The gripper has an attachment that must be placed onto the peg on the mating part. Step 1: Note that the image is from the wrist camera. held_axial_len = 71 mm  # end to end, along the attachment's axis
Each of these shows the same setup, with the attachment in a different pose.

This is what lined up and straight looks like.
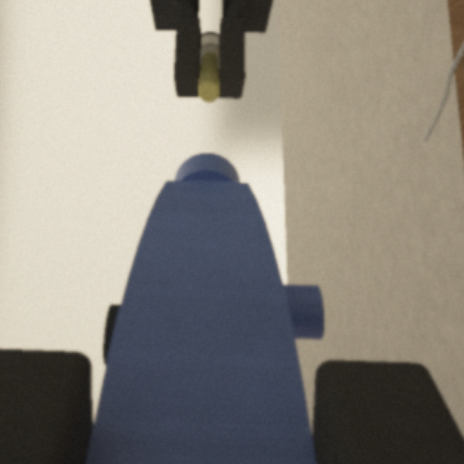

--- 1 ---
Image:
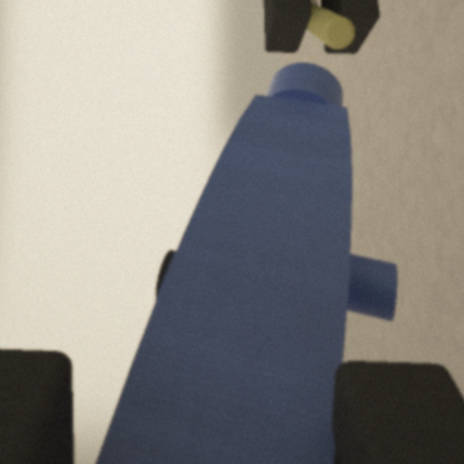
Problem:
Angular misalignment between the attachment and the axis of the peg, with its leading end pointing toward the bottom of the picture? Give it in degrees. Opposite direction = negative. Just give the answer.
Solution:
-19

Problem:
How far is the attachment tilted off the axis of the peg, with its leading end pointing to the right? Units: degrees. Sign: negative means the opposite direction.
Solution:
16

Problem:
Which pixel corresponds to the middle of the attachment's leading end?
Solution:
[305, 92]

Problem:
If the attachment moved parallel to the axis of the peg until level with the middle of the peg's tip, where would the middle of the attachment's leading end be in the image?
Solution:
[289, 68]

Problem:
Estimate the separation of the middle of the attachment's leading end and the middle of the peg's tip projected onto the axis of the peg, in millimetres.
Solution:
18.5 mm

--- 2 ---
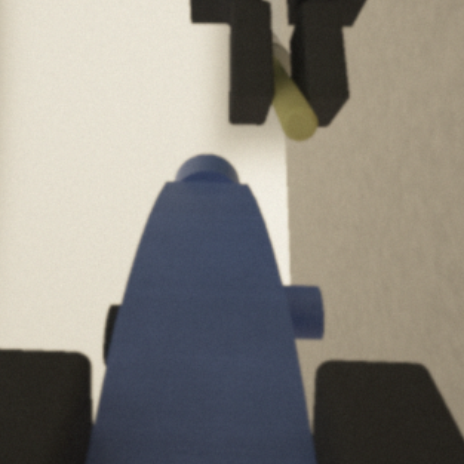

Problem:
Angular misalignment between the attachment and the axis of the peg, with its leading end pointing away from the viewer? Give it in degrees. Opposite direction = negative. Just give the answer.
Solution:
0

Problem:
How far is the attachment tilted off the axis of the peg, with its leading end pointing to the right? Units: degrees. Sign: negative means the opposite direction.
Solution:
0

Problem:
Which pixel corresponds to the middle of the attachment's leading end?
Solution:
[207, 184]

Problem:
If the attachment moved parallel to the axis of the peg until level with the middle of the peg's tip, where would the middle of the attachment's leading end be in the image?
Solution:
[207, 182]

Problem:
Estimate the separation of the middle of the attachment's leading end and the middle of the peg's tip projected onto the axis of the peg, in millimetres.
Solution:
0.8 mm

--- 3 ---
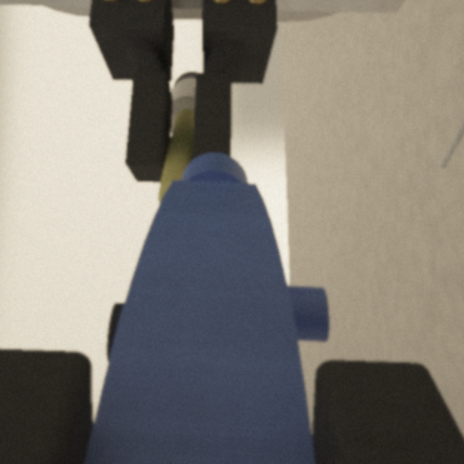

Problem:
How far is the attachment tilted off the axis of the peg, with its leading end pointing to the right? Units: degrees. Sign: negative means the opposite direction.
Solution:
1

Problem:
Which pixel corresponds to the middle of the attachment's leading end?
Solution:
[214, 184]

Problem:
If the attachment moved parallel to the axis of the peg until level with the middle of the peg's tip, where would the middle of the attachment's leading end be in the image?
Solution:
[214, 166]

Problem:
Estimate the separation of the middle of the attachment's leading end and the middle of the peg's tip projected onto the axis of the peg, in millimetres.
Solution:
7.7 mm

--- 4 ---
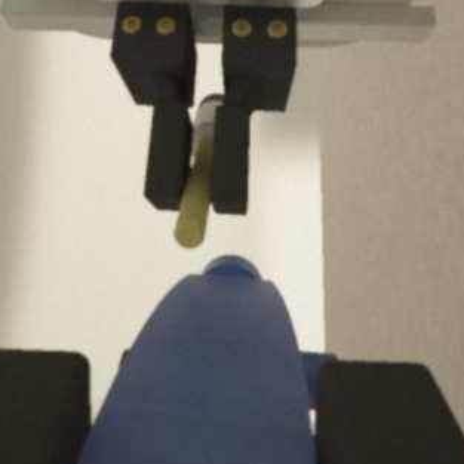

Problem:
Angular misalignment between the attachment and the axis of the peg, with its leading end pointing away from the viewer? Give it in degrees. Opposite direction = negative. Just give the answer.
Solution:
19

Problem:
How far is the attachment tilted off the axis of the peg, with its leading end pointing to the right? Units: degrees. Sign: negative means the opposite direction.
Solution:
3

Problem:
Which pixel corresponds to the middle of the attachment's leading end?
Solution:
[231, 289]

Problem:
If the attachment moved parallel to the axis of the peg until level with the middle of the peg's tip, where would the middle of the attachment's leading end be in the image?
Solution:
[233, 256]

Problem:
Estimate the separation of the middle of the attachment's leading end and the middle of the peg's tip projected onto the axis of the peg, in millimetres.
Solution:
10.2 mm

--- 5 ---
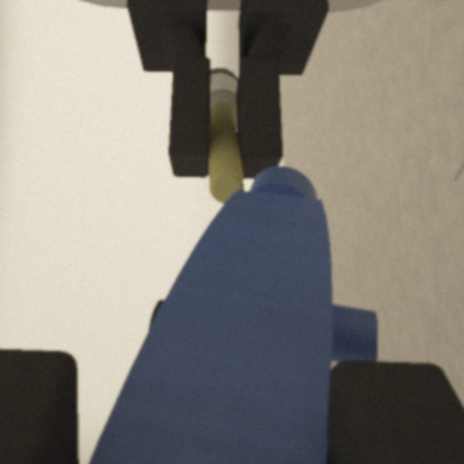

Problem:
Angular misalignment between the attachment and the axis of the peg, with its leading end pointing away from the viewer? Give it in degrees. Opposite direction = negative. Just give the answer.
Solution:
3

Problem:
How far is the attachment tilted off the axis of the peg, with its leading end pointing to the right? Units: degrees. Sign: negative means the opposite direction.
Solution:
13

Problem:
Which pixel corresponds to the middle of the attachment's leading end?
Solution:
[283, 198]

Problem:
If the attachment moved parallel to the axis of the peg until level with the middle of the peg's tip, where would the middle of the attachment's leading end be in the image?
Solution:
[281, 194]

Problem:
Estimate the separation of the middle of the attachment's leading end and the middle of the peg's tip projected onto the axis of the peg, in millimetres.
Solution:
1.4 mm

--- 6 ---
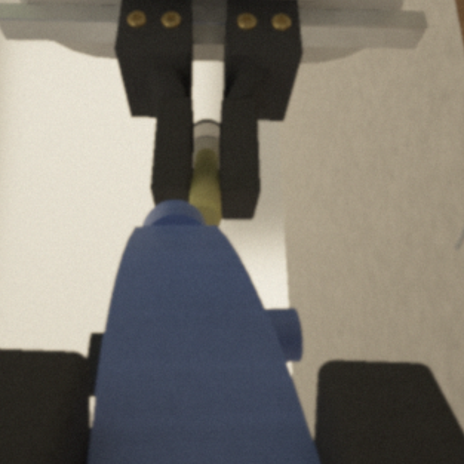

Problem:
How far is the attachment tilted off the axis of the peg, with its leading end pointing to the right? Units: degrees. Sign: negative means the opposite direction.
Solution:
-6

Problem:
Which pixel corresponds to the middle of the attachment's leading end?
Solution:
[174, 232]

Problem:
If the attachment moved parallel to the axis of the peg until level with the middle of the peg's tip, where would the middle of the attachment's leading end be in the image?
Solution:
[175, 225]

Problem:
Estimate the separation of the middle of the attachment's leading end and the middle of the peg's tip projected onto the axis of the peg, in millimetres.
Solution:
3.9 mm

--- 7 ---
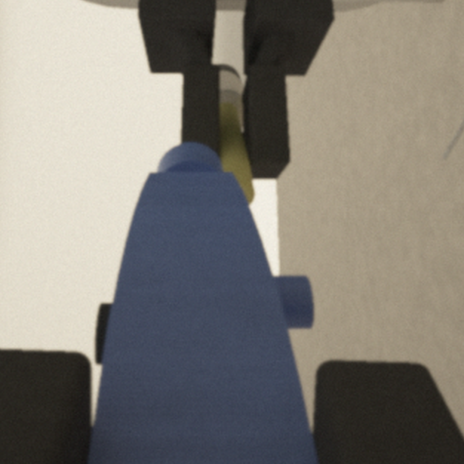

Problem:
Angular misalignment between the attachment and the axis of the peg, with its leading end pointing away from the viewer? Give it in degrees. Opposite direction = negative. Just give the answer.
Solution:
-2

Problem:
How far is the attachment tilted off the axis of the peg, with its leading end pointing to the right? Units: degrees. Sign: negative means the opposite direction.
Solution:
-2

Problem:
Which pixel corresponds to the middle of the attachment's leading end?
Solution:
[189, 173]

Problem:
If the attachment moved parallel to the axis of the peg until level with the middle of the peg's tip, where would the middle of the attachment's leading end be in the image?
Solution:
[190, 164]

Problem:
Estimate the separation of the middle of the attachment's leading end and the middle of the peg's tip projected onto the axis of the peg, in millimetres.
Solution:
3.9 mm
